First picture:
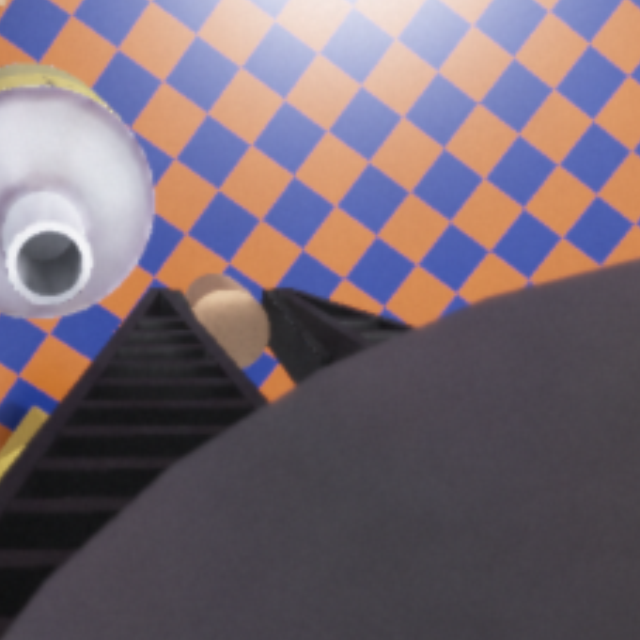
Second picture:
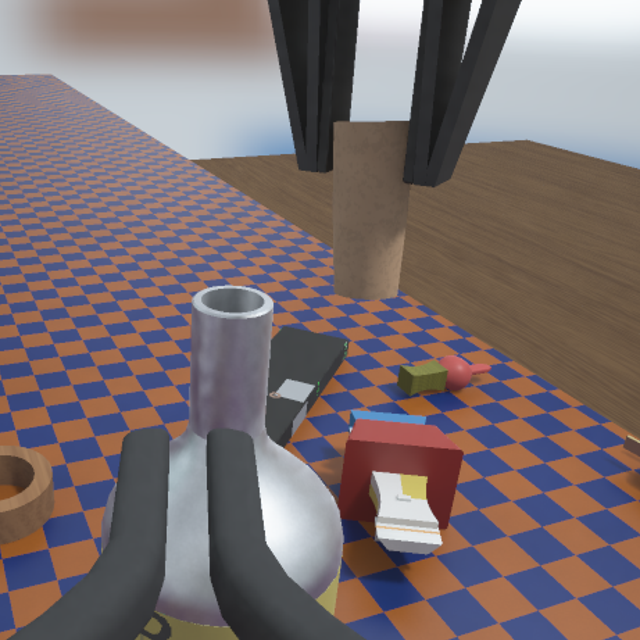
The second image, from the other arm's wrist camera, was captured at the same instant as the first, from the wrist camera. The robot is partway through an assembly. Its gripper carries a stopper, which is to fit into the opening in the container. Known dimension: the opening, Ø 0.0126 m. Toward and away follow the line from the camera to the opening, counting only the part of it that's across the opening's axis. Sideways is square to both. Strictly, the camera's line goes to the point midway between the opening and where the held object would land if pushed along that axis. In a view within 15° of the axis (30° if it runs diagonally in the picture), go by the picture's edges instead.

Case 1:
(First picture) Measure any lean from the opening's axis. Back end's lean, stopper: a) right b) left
b
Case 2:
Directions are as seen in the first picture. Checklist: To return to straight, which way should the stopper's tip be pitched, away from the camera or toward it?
The tip should be pitched 9° toward the camera.
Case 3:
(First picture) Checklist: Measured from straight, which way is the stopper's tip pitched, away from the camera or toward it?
The tip is pitched 9° away from the camera.
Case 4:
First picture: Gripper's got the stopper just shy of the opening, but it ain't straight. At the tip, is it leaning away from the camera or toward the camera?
Away
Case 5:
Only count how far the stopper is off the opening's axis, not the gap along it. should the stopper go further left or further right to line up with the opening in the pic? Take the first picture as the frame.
further left
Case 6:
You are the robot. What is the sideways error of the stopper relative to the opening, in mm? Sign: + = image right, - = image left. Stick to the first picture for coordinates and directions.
+24 mm
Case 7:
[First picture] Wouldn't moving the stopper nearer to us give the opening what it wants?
Yes
